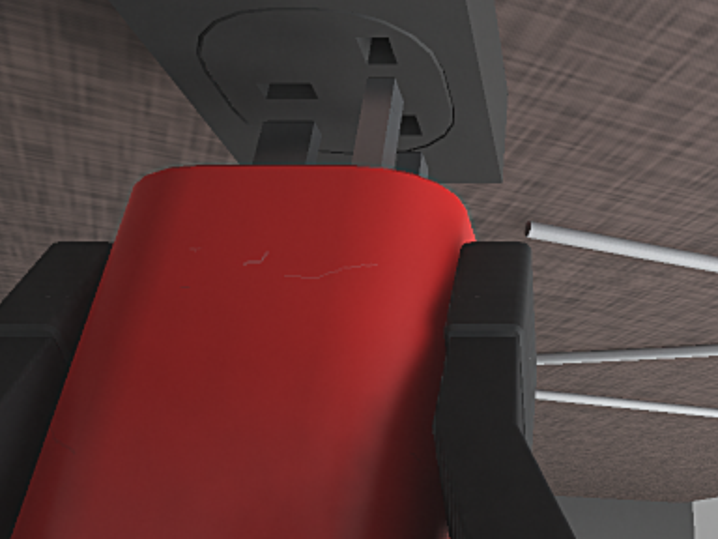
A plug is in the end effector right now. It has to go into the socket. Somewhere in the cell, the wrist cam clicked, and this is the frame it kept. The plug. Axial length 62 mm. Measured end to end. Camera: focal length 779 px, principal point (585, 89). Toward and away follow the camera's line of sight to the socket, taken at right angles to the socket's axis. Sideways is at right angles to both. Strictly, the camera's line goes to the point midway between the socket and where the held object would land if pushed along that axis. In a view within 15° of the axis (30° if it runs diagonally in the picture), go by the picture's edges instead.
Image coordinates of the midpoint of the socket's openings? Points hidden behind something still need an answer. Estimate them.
(333, 91)
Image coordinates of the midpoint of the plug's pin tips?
(341, 125)
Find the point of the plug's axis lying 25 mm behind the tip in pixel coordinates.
(310, 279)
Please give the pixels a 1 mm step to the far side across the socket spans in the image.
3.2
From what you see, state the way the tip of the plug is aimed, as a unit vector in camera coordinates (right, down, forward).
[0.00, -0.84, 0.55]
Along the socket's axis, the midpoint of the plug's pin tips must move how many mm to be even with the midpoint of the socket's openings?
6.4 mm
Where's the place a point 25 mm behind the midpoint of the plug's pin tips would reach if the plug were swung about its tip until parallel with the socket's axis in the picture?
(310, 279)
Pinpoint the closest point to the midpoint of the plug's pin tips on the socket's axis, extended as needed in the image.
(326, 125)
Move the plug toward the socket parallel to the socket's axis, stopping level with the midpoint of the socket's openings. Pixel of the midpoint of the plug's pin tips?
(347, 91)
